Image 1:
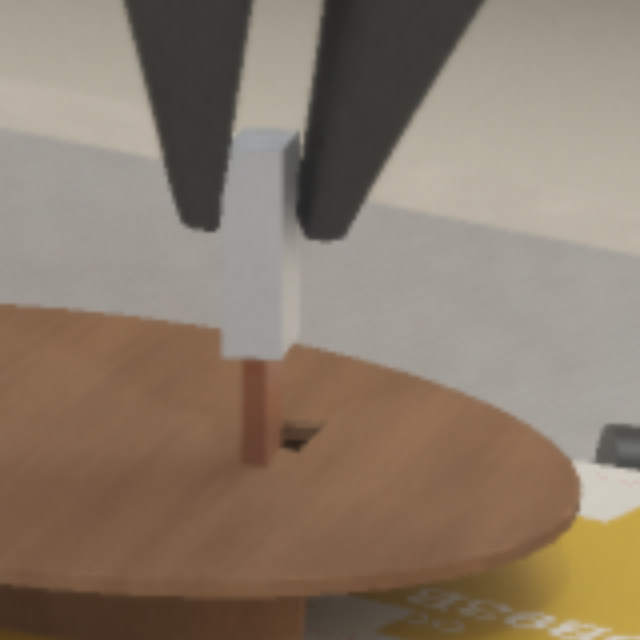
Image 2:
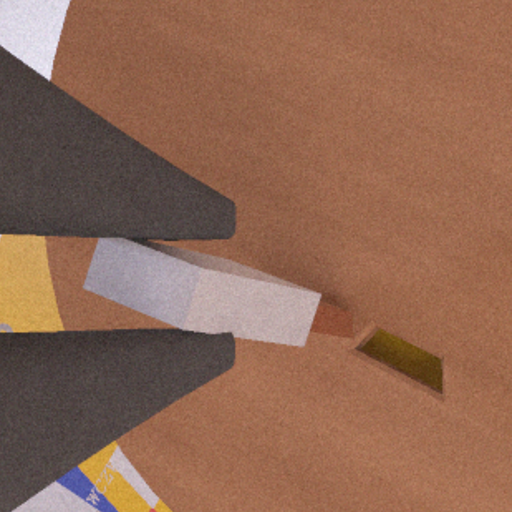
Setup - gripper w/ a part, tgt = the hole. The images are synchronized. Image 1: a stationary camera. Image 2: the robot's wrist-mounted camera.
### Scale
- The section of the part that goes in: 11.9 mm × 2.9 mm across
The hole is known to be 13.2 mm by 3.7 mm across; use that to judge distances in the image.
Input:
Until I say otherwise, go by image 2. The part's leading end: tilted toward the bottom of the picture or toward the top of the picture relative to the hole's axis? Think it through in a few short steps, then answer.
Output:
Leading end at [319, 312]
30 mm back along its center line: [166, 283]
If it were straight, that would be at [155, 310]
The difference has a component of 27.2 px toward the top of the picture
At about 9.87 px/mm, that's 27.2 / 9.87 = 2.8 mm
Its tail end leans asin(2.8 / 30) = 5° that way, so its leading end points toward the bottom of the picture
Answer: Down
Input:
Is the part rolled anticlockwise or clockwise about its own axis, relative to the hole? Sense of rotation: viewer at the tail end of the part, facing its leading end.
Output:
Anticlockwise
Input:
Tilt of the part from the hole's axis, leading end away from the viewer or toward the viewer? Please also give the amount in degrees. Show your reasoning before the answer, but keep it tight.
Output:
If it were straight, the part would be seen about 34° from end-on
It's seen about 32° from end-on
Its tail end leans 34 - 32 = 2° toward the viewer, so its leading end points away from the viewer
Answer: 2 deg away
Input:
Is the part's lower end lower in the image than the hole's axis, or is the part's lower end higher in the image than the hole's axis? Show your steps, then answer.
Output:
Leading end at [319, 312], hole at [400, 357]
Gap along the axis ≈ 0.3 mm
Pushed straight in, it lands at [321, 312]
Its miss has a component of 45.8 px toward the top of the picture
Scale that way ≈ 8.4 px/mm
Offset = 45.8 / 8.4 = 5.5 mm
Answer: Higher
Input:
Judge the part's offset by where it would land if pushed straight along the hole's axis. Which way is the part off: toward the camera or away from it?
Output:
Away from the camera, 11.1 mm.
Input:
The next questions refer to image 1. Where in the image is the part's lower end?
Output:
[261, 455]
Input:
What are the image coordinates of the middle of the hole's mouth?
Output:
[292, 433]
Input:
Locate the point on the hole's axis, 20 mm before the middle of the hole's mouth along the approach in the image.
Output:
[310, 253]
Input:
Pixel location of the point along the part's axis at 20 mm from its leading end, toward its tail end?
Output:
[261, 270]
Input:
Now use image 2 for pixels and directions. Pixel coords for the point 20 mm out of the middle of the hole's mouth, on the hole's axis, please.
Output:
[303, 361]
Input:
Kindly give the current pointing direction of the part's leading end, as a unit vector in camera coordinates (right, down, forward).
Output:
[0.45, 0.15, 0.88]
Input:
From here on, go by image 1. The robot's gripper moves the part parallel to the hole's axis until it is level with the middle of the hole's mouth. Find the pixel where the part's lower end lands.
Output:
[261, 458]
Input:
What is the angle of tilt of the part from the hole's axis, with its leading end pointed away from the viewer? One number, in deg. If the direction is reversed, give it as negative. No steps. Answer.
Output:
-1
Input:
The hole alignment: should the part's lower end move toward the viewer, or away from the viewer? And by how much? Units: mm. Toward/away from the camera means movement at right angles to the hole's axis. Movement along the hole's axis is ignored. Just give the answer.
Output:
12.0 mm away
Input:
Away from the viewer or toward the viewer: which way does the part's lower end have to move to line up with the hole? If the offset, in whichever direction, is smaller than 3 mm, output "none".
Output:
Away
